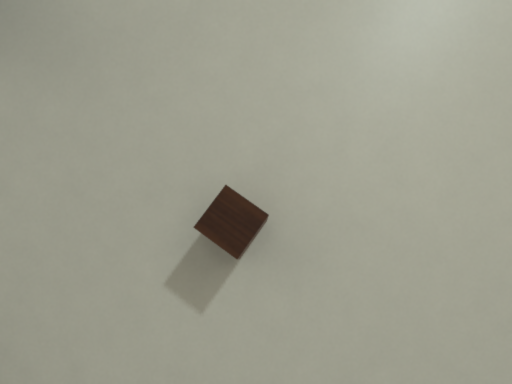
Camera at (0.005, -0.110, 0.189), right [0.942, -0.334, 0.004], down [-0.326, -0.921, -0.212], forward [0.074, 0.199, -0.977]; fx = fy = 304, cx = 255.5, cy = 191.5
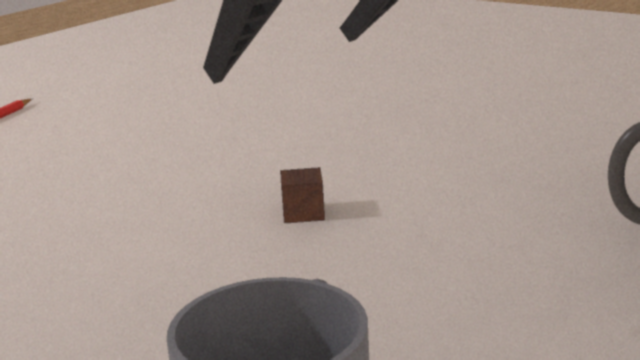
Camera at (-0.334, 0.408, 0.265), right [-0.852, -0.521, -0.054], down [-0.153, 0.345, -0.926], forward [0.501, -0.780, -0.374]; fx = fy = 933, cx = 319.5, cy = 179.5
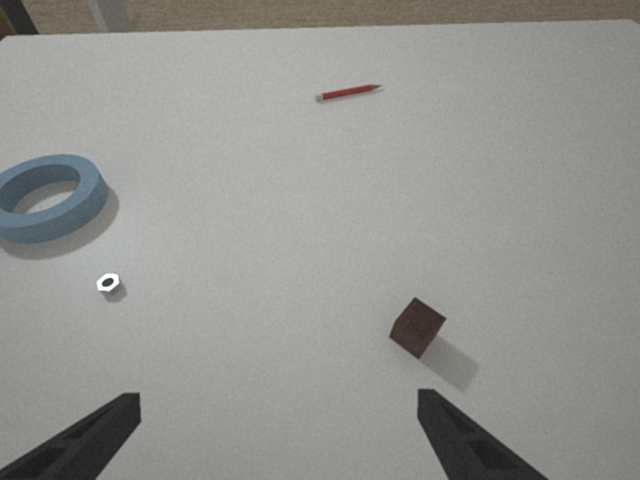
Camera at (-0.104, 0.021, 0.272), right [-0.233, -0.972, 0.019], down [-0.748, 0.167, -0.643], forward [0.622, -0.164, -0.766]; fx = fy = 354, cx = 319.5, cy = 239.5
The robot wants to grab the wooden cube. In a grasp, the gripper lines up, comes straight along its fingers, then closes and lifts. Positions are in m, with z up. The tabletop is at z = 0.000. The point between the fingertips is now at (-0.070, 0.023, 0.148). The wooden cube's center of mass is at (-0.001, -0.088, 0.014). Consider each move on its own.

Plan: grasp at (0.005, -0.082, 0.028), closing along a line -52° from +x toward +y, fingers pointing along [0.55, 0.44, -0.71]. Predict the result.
It's held firmly, and lifts cleanly.

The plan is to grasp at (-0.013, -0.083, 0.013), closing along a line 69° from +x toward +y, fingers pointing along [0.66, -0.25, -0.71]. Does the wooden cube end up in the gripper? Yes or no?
No

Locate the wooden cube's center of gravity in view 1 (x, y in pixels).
(233, 224)

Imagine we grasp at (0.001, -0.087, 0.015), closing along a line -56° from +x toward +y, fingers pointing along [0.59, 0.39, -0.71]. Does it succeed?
Yes

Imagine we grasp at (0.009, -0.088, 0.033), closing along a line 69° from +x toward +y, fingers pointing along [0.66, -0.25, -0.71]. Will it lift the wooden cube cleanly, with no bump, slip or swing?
No.

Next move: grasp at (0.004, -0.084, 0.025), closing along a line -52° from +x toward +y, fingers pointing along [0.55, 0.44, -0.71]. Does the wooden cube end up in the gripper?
Yes

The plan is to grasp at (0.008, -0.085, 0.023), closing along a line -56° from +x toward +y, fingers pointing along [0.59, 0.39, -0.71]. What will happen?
It's held firmly, and lifts cleanly.

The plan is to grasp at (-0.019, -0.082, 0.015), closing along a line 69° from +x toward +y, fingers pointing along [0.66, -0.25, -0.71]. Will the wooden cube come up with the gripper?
No.

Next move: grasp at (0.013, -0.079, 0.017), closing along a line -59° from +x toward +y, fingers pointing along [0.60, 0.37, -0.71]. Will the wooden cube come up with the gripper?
Yes.

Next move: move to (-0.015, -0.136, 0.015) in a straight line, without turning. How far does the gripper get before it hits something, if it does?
About 0.195 m

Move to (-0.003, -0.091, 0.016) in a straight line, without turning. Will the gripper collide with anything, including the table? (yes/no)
no

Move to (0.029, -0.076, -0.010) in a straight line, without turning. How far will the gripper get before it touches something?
About 0.156 m

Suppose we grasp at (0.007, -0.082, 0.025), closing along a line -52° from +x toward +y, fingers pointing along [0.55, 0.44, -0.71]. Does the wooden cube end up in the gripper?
Yes.
